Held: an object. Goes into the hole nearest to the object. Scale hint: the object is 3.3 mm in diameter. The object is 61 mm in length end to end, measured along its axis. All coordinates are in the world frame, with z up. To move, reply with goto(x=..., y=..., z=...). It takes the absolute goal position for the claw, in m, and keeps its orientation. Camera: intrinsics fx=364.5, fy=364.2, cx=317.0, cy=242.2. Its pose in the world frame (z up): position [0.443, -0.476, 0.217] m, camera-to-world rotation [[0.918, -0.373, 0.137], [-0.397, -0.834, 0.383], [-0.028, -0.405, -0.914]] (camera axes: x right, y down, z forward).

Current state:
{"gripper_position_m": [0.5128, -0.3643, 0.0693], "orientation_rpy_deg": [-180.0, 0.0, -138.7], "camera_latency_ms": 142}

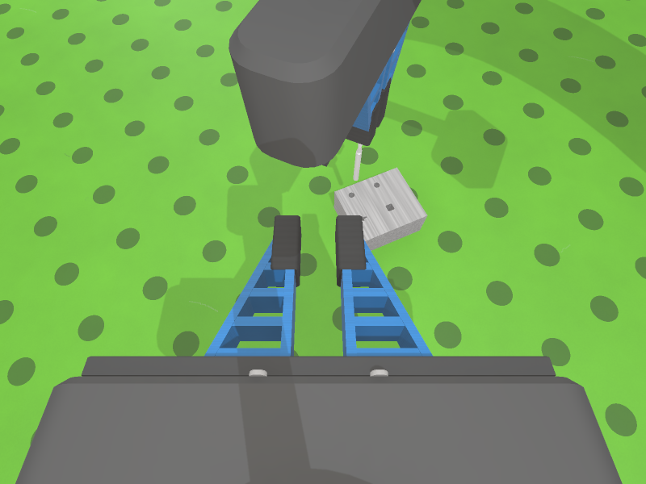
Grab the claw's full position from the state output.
[0.5128, -0.3643, 0.0693]
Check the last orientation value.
[-180.0, 0.0, -138.7]
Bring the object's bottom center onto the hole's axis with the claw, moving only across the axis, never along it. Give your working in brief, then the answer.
Now at [0.5128, -0.3643, 0.0693]
Move by [-0.0015, 0.0005, 0.0000]
x: 0.5128 - 0.0015 = 0.5113
y: -0.3643 + 0.0005 = -0.3638
z: 0.0693 + 0.0000 = 0.0693
So: goto(x=0.5113, y=-0.3638, z=0.0693)
